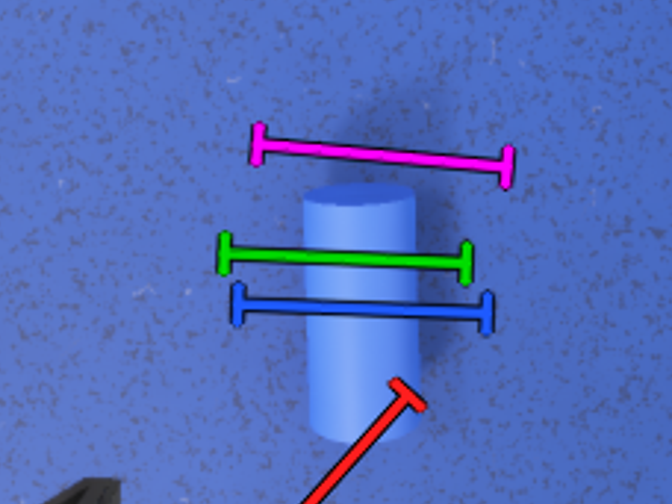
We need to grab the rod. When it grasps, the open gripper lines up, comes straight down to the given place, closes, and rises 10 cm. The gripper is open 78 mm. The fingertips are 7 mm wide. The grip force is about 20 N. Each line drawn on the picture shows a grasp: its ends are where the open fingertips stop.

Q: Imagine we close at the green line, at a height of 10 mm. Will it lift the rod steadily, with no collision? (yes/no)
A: yes
